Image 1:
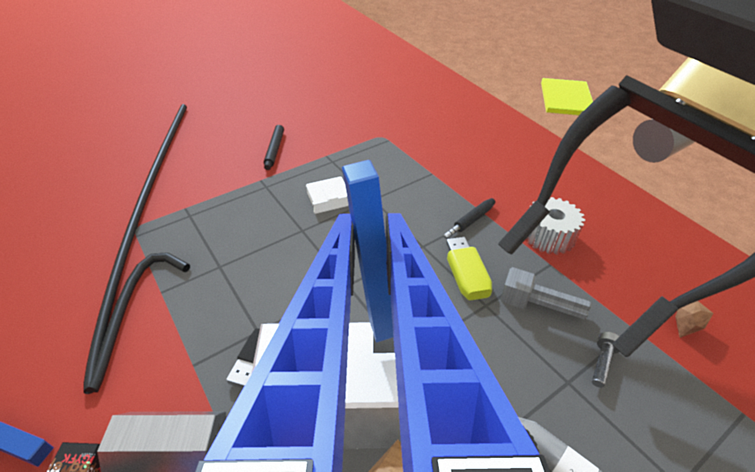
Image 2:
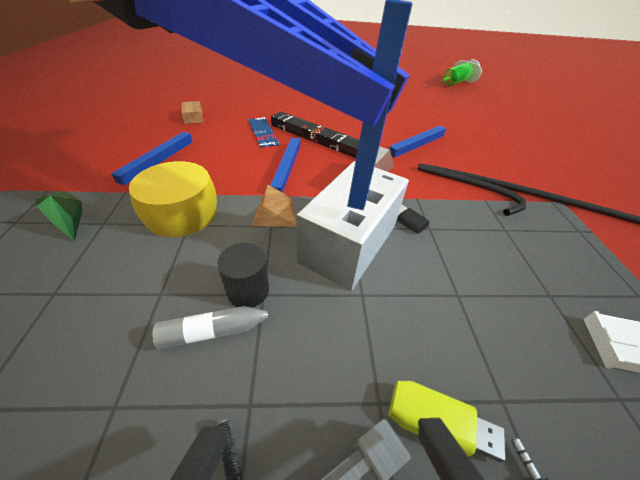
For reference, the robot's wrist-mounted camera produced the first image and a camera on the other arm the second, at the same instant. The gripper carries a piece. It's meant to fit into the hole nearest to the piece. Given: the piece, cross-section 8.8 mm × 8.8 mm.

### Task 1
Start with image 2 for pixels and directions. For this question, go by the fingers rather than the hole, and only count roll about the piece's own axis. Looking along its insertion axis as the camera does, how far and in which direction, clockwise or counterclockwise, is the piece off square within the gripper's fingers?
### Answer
It's 16° counterclockwise off square in the fingers.

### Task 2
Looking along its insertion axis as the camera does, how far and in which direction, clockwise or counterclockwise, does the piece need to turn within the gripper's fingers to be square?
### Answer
It needs to turn 16° clockwise in the fingers.

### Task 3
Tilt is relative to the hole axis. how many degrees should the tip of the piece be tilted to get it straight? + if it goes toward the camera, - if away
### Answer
-5°

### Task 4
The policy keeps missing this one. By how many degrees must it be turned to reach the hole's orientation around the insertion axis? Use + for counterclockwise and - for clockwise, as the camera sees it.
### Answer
-16°

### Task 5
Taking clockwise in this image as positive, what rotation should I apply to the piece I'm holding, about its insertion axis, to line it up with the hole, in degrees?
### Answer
+16°

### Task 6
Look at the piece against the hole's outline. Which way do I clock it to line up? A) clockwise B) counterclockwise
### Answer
A
